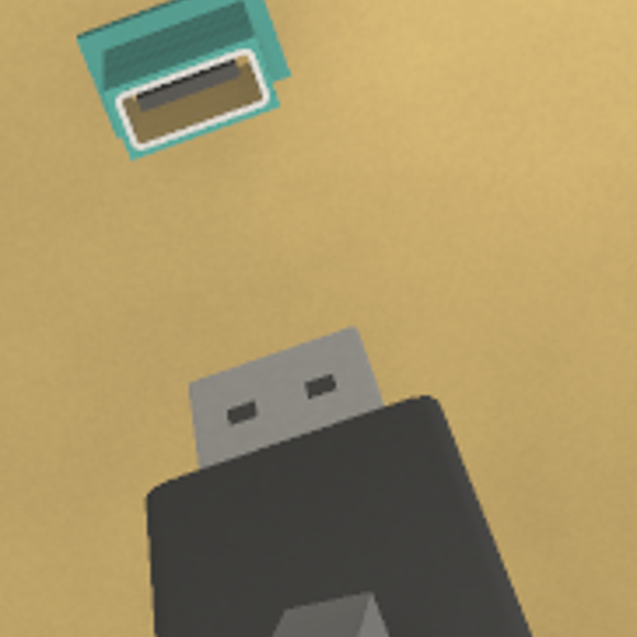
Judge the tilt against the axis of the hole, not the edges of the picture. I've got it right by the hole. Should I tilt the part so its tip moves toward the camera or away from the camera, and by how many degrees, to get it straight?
Tip away from the camera, 4°
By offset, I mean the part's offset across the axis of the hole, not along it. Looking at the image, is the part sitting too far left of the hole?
No
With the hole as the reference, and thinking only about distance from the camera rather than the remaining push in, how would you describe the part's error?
Further from the camera than the target
